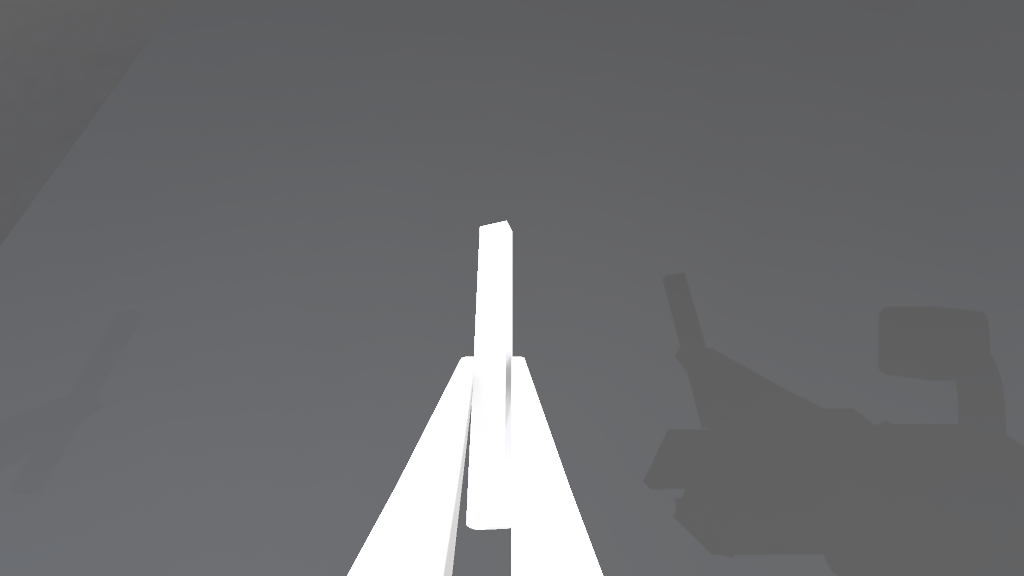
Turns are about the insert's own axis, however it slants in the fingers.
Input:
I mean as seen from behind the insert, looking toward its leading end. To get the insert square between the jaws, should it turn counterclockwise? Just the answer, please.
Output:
no
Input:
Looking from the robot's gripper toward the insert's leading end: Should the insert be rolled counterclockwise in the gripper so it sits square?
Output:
no
